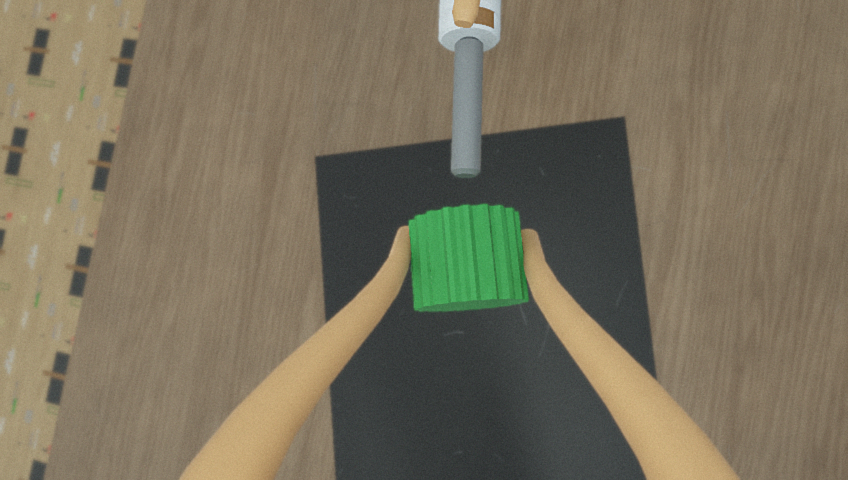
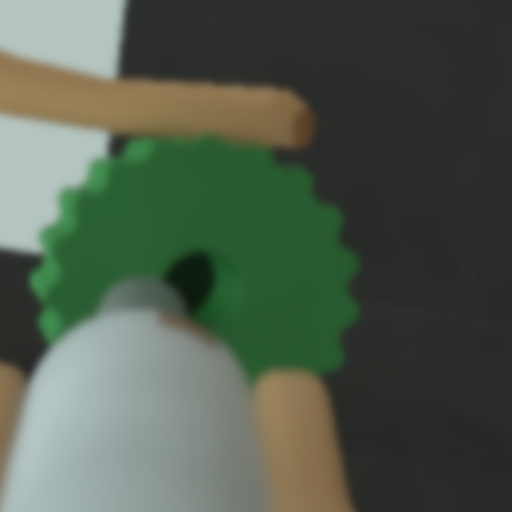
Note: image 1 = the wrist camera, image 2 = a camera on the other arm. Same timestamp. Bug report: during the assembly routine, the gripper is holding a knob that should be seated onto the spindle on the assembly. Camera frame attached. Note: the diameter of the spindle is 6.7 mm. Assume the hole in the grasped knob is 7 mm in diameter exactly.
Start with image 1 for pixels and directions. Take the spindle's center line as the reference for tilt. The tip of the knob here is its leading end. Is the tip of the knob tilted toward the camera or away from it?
away
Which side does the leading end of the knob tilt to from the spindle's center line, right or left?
Left
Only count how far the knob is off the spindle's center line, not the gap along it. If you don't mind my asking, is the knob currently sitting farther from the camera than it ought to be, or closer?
farther
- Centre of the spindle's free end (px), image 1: [465, 175]
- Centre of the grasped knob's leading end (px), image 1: [463, 219]
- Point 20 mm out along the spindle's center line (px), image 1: [463, 263]
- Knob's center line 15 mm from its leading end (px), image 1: [469, 283]
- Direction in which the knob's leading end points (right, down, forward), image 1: [-0.07, -0.97, 0.22]
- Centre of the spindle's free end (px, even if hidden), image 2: [141, 318]
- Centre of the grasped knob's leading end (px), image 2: [202, 292]
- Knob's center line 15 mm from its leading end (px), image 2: [180, 279]
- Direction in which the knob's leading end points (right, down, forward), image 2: [0.02, 0.11, -0.99]
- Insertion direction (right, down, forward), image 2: [-0.08, 0.22, -0.97]
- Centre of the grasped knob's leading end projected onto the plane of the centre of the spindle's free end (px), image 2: [205, 315]
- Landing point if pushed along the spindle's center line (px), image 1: [464, 180]
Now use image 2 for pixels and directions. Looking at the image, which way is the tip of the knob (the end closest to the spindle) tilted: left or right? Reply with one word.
right
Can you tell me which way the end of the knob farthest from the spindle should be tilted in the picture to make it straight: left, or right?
Right
